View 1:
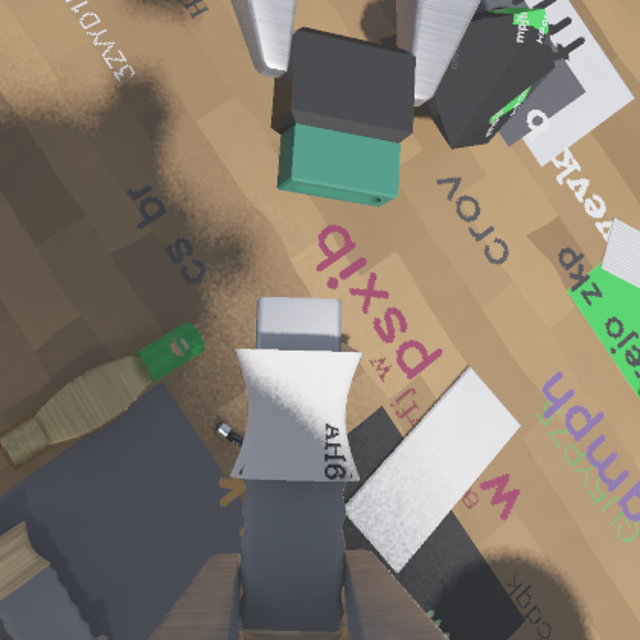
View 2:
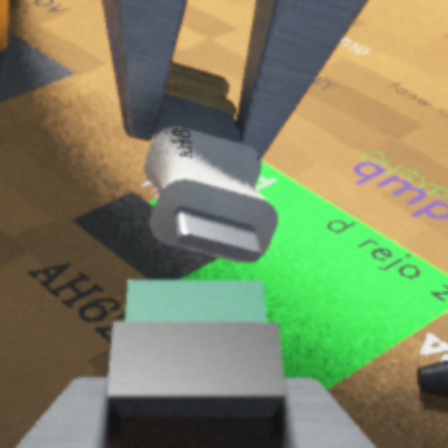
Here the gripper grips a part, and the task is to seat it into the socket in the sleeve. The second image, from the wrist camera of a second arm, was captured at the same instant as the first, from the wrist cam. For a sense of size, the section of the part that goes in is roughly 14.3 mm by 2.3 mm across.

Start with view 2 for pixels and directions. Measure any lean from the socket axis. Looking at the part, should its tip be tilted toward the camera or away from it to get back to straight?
away
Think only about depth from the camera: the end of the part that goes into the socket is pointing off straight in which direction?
Toward the camera
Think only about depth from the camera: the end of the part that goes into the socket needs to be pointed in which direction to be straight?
Away from the camera
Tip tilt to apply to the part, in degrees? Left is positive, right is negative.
+5°
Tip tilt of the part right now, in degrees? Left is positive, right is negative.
-5°
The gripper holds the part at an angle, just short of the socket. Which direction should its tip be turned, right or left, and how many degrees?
Left, 5 degrees
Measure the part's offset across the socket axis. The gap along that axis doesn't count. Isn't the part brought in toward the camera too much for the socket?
No
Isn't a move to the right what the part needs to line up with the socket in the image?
No
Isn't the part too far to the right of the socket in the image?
Yes
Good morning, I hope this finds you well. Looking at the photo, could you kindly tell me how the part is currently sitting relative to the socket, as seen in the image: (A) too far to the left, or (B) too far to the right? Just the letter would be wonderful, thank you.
B
